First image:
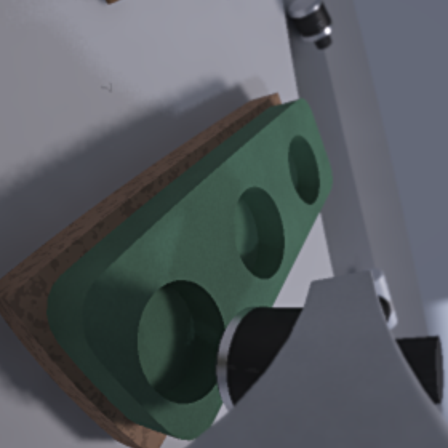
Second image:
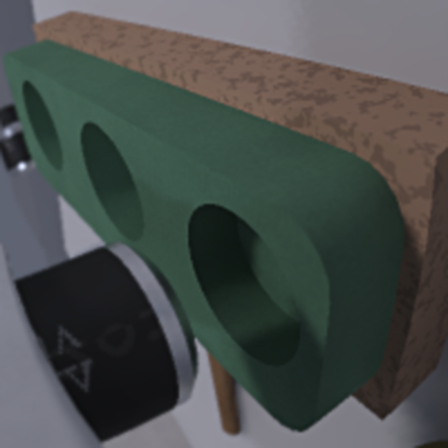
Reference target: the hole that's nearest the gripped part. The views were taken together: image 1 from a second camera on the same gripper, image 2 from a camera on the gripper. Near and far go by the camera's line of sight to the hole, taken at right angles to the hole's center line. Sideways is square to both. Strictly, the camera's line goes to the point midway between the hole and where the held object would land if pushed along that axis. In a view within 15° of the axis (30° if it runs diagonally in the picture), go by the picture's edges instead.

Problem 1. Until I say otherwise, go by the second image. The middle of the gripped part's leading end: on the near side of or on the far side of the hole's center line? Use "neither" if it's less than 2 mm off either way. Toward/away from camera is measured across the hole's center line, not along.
Near side
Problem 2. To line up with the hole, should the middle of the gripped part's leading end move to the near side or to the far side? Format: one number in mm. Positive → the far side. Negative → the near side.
4.0
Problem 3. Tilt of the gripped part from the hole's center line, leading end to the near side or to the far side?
Far side
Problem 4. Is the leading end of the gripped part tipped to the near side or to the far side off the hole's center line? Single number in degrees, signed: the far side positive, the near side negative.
2
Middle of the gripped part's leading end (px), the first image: [246, 364]
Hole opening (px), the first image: [187, 342]
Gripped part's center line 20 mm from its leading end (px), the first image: [336, 371]
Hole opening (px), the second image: [238, 287]
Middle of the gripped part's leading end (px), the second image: [157, 318]
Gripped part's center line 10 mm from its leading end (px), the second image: [92, 347]
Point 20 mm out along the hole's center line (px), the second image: [126, 349]
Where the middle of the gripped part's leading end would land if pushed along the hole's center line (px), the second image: [241, 269]
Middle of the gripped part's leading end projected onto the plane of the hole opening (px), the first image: [194, 358]
